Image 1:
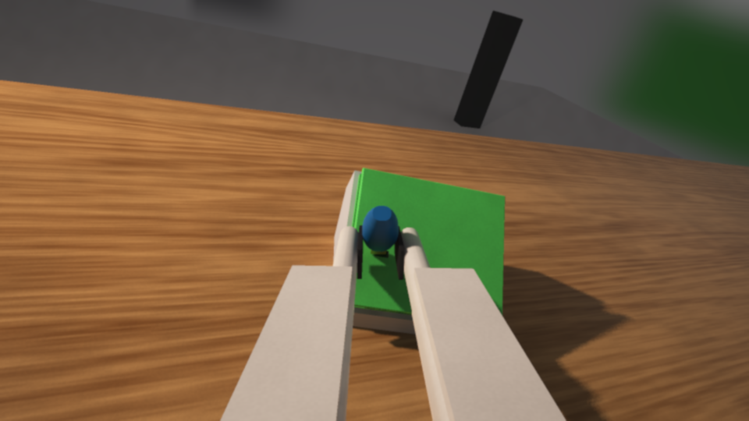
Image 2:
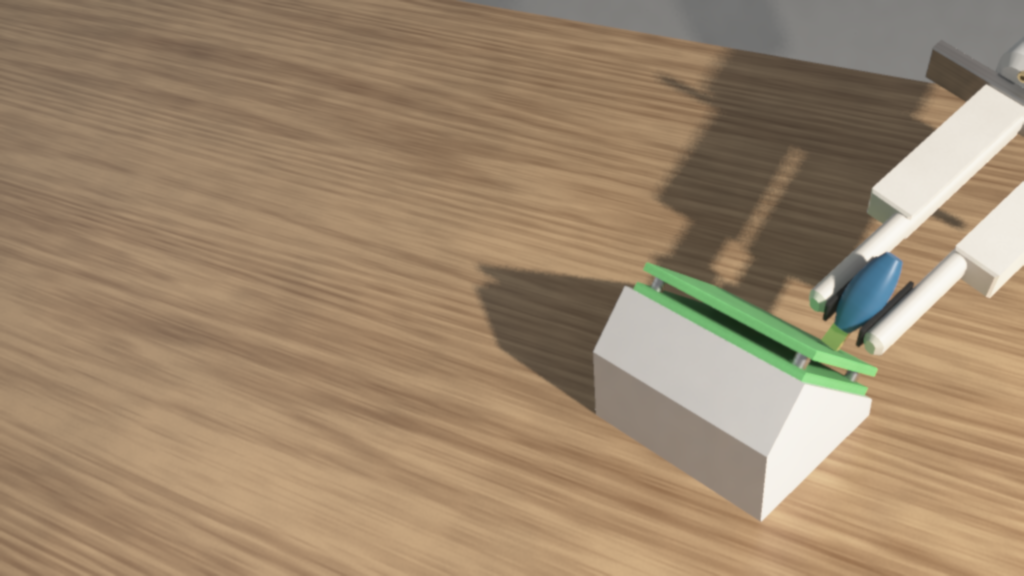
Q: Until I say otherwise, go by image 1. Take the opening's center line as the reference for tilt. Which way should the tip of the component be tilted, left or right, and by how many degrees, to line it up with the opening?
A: Left, 11.1 degrees
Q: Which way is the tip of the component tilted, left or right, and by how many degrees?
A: Right, 11.1 degrees
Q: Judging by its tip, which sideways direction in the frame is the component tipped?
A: Right
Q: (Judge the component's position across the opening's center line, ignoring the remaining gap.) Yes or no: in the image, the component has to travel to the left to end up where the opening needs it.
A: No
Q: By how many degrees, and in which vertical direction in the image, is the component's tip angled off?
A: 10.1° down
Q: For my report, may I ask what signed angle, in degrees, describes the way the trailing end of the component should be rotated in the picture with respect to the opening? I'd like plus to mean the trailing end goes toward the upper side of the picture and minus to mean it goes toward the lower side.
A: -10.1°
